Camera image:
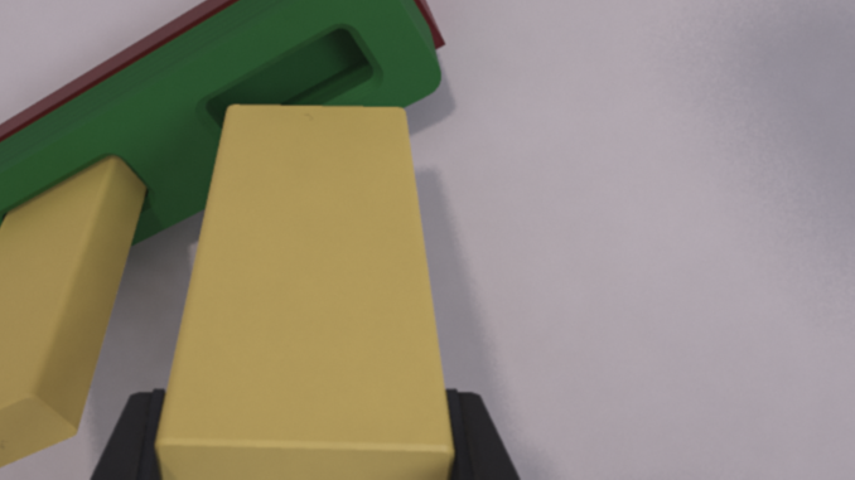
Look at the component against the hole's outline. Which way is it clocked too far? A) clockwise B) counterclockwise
A
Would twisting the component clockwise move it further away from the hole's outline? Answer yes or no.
Yes
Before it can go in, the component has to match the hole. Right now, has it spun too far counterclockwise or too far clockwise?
clockwise
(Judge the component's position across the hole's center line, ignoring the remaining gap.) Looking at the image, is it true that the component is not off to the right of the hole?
No
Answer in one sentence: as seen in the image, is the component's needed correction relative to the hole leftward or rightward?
Its needed correction is leftward.
